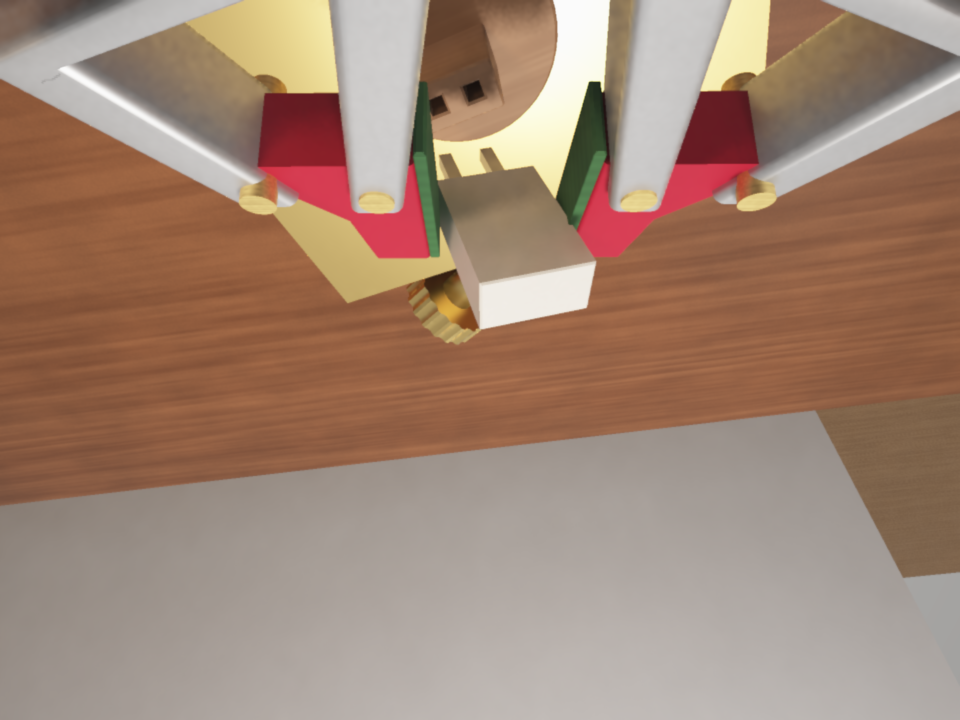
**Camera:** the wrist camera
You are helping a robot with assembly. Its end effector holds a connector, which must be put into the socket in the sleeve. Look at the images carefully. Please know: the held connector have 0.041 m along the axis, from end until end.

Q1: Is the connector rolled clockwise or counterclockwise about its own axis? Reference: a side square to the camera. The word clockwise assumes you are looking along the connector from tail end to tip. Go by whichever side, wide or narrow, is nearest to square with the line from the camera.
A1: clockwise
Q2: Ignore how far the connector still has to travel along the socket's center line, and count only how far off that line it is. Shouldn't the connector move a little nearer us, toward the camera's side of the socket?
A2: Yes
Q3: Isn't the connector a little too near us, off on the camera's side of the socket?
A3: No
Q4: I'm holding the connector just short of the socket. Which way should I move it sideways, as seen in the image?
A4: Left.
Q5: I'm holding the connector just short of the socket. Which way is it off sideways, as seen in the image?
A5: Right.
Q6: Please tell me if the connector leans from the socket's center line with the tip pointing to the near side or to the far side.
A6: far side
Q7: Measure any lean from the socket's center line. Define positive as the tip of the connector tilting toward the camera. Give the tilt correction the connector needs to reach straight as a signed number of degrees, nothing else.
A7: 3
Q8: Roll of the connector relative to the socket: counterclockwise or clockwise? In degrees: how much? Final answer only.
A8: clockwise, 20 degrees
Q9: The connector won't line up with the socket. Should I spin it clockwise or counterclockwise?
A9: Spin it 20° counterclockwise.
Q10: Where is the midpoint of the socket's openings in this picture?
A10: [455, 99]
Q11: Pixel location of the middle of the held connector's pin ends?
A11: [465, 156]
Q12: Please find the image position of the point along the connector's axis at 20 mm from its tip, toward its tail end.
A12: [495, 215]
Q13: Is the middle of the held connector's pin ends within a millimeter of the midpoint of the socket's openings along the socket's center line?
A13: no
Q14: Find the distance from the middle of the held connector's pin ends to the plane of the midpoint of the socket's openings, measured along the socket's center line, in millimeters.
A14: 14.5 mm
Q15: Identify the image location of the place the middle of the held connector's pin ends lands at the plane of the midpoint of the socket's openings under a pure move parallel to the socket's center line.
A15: [461, 116]
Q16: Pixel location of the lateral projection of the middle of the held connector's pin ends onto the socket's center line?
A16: [458, 139]
